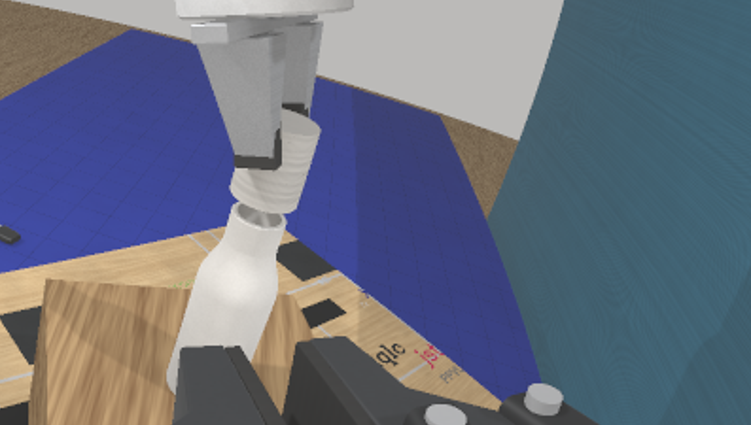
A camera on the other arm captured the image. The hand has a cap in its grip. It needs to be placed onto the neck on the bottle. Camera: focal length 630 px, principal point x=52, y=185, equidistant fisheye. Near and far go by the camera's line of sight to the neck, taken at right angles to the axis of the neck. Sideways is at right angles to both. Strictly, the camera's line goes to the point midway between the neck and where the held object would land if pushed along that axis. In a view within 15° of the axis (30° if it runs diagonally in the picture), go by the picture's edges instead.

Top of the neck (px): x=259, y=214
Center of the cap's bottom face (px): x=263, y=196
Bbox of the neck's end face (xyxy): [233, 200, 285, 229]
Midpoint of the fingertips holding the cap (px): x=273, y=153
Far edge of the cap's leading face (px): x=267, y=183
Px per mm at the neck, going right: 2.5
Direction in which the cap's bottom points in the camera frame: [-0.12, 0.88, 0.46]
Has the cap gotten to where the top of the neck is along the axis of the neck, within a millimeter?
No
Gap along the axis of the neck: 9.2 mm
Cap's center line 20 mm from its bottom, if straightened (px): x=277, y=149
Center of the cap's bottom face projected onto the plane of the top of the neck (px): x=257, y=216
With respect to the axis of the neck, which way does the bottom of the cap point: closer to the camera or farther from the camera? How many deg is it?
0°
